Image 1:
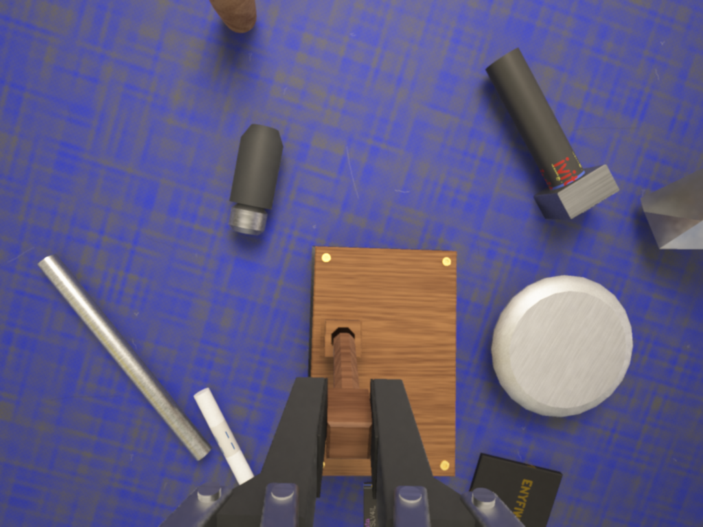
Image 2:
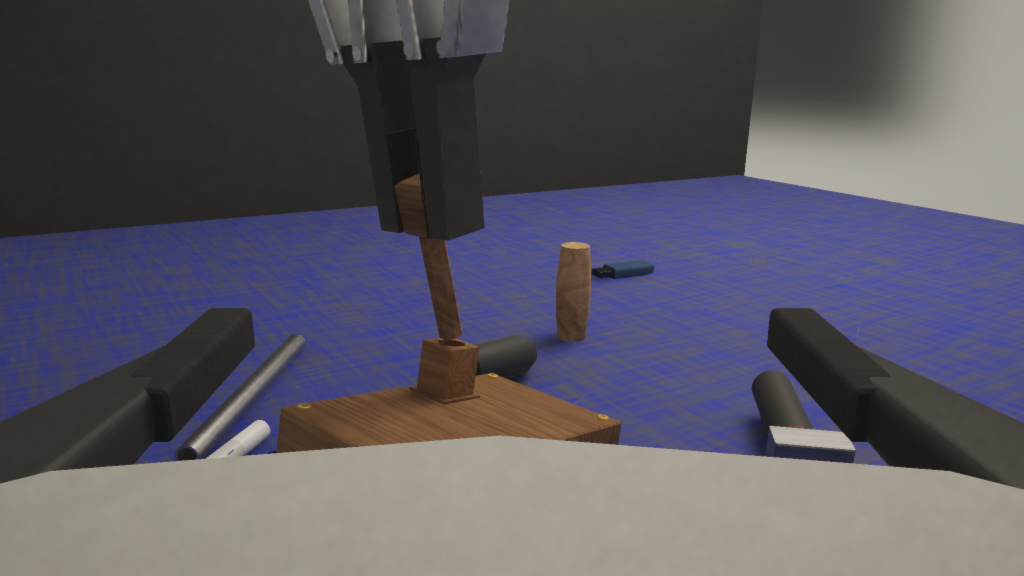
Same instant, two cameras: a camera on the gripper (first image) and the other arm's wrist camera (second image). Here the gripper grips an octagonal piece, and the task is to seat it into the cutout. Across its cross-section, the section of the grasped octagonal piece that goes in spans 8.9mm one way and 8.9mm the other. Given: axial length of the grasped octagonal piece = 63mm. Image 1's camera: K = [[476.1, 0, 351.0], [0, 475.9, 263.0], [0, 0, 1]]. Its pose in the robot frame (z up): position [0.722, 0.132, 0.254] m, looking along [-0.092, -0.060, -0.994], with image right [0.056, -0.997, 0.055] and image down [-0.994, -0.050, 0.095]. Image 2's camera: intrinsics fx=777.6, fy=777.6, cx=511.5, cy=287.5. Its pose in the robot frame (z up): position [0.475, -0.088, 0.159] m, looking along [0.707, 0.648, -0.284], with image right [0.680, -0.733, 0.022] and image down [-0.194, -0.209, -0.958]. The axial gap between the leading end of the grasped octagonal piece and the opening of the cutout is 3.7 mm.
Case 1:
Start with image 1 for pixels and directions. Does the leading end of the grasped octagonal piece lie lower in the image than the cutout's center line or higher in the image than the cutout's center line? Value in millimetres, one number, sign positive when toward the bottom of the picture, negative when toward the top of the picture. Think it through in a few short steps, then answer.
Tip at [344, 342], cutout at [343, 339]
Gap along the axis ≈ 3.7 mm
Pushed straight in, it lands at [343, 341]
Its miss has a component of 2.8 px toward the bottom of the picture
Scale that way ≈ 2.33 px/mm
Offset = 2.8 / 2.33 = 1.2 mm
Final answer: +1.2
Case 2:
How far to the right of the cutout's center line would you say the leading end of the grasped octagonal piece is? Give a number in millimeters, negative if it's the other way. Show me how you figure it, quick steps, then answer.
Tip at [344, 342], cutout at [343, 339]
Gap along the axis ≈ 3.7 mm
Pushed straight in, it lands at [343, 341]
Its miss has a component of 0.6 px right
Scale that way ≈ 2.3 px/mm
Offset = 0.6 / 2.3 = 0.3 mm
Final answer: +0.3
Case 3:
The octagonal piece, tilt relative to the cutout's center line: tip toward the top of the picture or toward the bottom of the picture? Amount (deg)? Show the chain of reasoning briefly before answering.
Tip at [344, 342]
50 mm back along its center line: [347, 415]
If it were straight, that would be at [351, 355]
The difference has a component of 62.6 px toward the bottom of the picture
At about 3.14 px/mm, that's 62.6 / 3.14 = 19.9 mm
Its rear end leans asin(19.9 / 50) = 23° that way, so its tip points toward the top of the picture
Final answer: up, 23°
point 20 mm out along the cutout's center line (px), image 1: [345, 342]
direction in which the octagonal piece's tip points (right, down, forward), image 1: [-0.04, -0.32, 0.95]
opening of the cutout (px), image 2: [451, 342]
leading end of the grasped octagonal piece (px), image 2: [451, 334]
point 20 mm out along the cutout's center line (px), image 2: [458, 292]
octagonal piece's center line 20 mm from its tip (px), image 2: [441, 288]
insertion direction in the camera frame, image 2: [-0.14, 0.98, 0.15]
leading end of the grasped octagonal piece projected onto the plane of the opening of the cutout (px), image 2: [449, 343]
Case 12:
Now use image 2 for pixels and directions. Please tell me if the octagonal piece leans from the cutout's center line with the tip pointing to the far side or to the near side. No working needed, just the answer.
far side
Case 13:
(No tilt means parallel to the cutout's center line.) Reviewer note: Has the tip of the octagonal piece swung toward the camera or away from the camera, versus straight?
The tip has swung 17° away from the camera.
